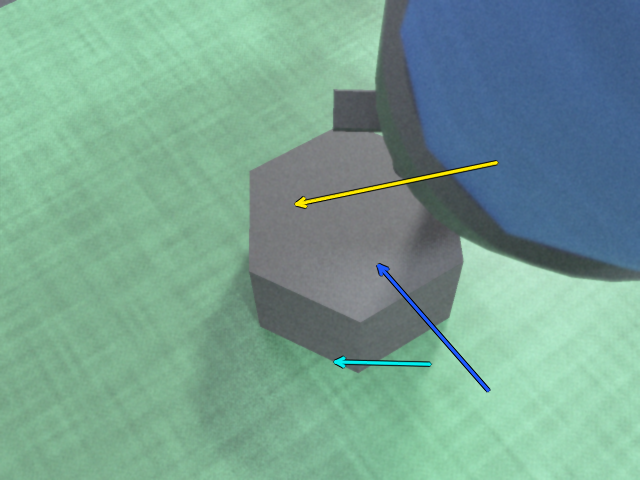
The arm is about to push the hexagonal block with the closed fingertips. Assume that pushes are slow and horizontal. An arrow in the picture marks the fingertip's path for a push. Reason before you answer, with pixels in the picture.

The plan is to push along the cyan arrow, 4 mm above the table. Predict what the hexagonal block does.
Center of mass: (351, 246)
Path: (429, 364) to (335, 361)
Looking along the push, its line passes 36 mm left of the center of mass.
Pushing on the left turns it clockwise.
Answer: It slides, and turns clockwise by about 20° (seen from above).
